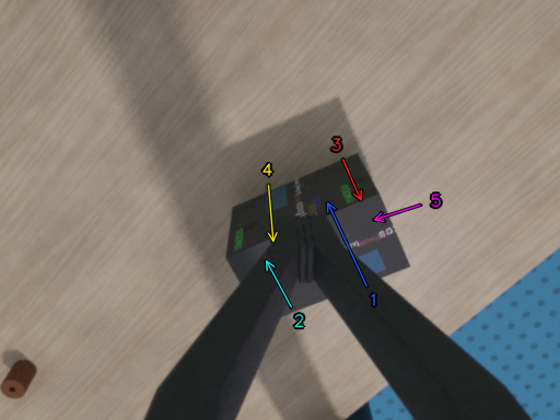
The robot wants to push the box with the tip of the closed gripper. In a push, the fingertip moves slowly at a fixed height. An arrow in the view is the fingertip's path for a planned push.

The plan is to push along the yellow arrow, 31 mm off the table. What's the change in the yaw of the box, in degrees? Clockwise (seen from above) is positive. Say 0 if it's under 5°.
-31
